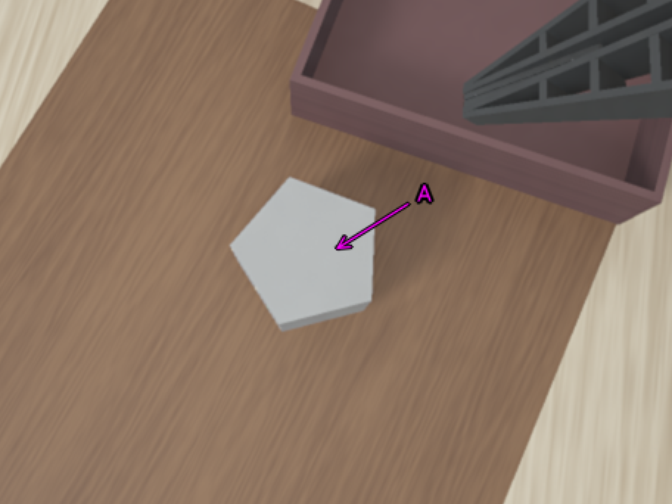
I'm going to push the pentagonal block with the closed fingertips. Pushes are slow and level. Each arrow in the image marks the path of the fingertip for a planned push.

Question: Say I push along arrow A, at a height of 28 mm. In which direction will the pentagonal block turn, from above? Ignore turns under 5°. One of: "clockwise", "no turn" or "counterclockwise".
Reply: no turn
